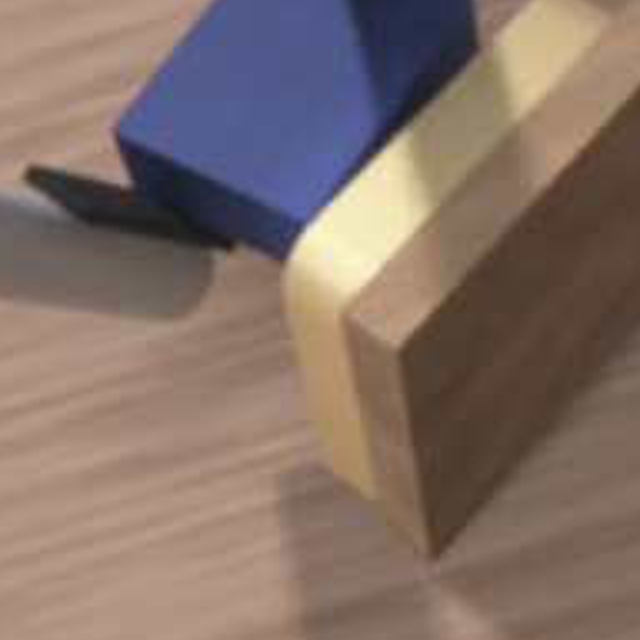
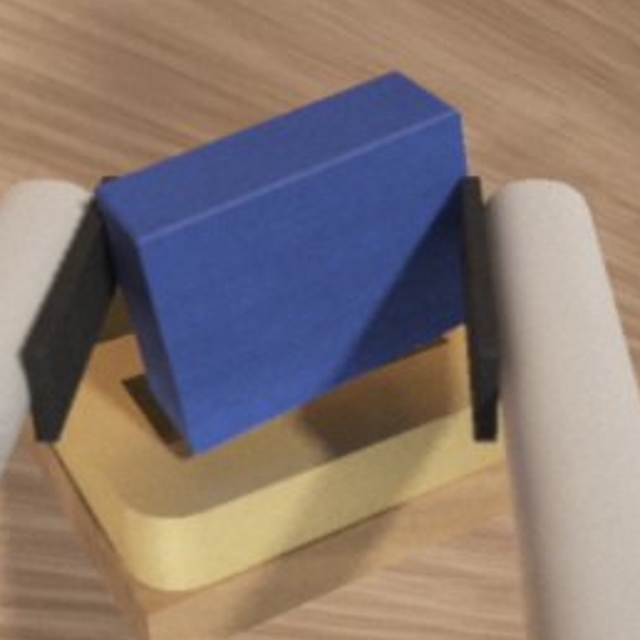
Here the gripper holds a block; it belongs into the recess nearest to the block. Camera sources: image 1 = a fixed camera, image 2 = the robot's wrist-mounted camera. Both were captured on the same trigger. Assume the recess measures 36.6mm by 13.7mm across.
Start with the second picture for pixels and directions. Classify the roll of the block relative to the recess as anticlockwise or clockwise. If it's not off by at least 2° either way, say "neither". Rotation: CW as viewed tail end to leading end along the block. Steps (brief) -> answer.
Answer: Across its leading end, its midline runs from (172, 424) to (454, 290)
Matched to the recess, that would run from (174, 426) to (452, 288)
So it's rolled about 1° clockwise
=> neither

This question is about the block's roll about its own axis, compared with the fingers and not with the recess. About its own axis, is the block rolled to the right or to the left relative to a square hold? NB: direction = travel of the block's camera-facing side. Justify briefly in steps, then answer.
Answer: Across its leading end, its midline runs from (172, 424) to (454, 290)
Square in the fingers, that would run from (163, 369) to (480, 337)
So it's rolled about 31° to the right
=> right

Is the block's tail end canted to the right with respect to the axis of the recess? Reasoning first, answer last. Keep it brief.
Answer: Leading end at (320, 353)
20 mm back along its center line: (290, 204)
If it were straight, that would be at (315, 195)
The difference has a component of 25.6 px to the left
At about 9.61 px/mm, that's 25.6 / 9.61 = 2.7 mm
Its tail end leans asin(2.7 / 20) = 8° that way, so its leading end points to the right
=> no

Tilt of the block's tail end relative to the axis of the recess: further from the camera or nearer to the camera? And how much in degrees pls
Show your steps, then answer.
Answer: If it were straight, the block would be seen about 55° from end-on
It's seen about 52° from end-on
Its tail end leans 55 - 52 = 3° nearer to the camera, so its leading end points further from the camera
=> nearer, 3°

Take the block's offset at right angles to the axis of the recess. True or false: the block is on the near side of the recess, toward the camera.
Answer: True

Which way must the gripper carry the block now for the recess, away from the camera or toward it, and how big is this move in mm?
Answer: Away from the camera, 6.7 mm.

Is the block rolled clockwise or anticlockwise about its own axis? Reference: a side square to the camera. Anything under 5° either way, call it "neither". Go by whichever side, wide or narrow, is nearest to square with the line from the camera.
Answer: anticlockwise
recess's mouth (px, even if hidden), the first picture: (440, 199)
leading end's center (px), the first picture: (401, 137)
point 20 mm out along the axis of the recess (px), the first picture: (311, 116)
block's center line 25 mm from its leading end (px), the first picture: (220, 55)
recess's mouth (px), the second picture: (288, 361)
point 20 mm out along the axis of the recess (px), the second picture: (282, 211)
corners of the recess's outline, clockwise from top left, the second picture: (119, 380), (391, 290), (450, 342), (165, 446)
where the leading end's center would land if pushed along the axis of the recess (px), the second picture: (321, 393)
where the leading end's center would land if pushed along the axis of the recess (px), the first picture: (438, 160)

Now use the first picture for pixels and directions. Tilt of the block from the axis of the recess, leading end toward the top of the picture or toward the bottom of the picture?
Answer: up

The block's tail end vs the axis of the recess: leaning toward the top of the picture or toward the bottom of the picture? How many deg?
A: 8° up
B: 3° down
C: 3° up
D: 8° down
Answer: D
